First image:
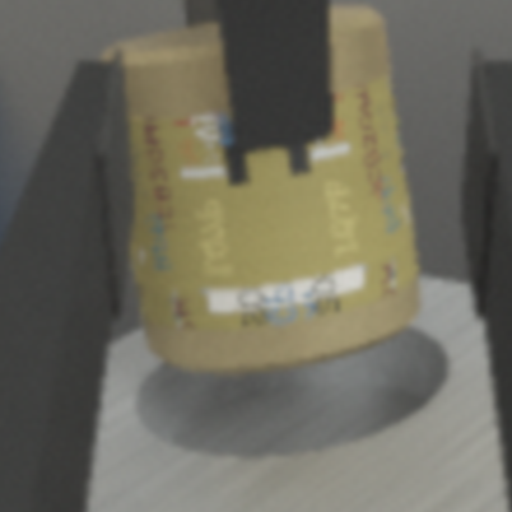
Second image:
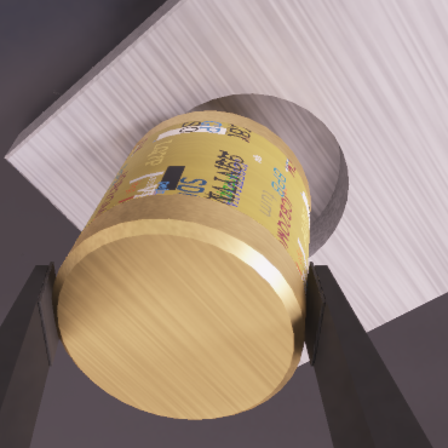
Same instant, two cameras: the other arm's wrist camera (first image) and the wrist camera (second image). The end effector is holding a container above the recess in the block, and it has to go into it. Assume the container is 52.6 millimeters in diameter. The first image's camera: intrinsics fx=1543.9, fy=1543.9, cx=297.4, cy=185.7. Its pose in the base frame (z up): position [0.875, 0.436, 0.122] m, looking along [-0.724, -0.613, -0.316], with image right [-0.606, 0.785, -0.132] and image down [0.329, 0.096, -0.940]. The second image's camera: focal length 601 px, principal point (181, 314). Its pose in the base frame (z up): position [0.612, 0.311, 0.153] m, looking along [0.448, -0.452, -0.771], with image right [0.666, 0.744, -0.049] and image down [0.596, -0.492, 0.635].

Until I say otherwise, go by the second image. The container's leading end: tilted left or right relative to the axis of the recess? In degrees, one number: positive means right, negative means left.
8
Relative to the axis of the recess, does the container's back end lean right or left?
left
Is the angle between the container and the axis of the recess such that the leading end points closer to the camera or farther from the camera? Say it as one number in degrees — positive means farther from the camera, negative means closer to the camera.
1
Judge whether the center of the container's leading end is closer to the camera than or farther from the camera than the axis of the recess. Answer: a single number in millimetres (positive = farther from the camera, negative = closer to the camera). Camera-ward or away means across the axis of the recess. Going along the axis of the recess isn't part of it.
-1.8
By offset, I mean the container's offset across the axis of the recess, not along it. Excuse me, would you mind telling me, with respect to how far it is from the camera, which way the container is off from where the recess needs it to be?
Too near the camera
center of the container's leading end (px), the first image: (286, 331)
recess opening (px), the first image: (291, 378)
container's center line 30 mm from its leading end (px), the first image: (262, 176)
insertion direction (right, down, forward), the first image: [0.13, 0.94, 0.32]
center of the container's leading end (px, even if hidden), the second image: (213, 202)
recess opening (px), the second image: (243, 196)
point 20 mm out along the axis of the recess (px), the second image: (246, 234)
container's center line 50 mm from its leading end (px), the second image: (179, 314)
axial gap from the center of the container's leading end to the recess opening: 5.9 mm
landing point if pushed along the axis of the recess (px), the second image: (213, 192)
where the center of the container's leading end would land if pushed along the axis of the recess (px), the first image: (290, 359)
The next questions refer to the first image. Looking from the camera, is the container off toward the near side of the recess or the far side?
Far side
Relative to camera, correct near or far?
Near
